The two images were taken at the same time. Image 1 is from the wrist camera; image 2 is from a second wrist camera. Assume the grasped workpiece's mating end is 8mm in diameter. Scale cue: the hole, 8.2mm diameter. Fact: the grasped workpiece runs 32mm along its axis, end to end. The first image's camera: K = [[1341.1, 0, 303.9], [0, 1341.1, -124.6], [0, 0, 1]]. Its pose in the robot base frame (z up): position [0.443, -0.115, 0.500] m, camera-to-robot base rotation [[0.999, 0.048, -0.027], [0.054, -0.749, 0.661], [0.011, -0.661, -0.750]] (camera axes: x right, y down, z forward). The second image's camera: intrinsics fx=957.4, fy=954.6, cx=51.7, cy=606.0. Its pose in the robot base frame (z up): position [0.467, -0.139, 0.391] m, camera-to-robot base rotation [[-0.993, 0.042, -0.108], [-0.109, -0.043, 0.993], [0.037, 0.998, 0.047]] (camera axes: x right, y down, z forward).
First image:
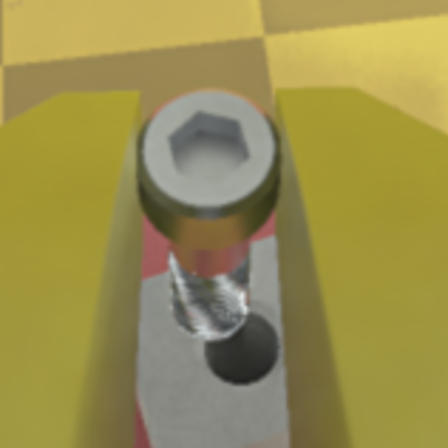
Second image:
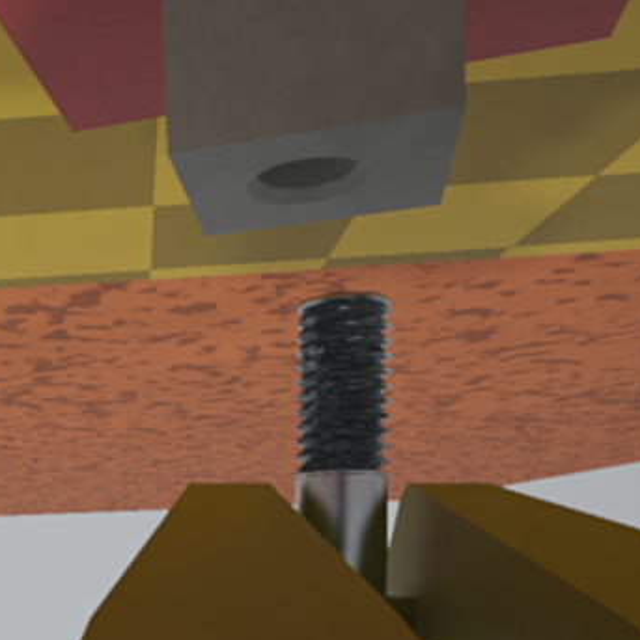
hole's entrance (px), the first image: (241, 344)
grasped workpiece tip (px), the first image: (210, 304)
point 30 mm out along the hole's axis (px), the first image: (233, 211)
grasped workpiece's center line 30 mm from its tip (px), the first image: (208, 157)
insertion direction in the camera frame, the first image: [-0.01, 0.66, 0.75]
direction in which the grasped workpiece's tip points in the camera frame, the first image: [-0.05, 0.65, 0.75]
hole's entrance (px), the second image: (306, 182)
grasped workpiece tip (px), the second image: (343, 303)
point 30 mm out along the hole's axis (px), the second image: (315, 531)
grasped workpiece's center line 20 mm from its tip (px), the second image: (340, 534)
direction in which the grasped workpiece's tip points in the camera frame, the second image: [0.00, -1.00, -0.04]
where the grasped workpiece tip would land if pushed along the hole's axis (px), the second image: (340, 180)
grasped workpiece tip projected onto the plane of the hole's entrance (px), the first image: (214, 345)

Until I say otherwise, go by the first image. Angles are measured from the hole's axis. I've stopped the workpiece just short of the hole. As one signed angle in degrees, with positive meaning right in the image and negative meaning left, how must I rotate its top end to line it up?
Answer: -2.1°

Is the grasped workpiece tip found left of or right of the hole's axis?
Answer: left

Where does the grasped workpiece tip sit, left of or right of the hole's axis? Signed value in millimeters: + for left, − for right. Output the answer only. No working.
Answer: +2.9
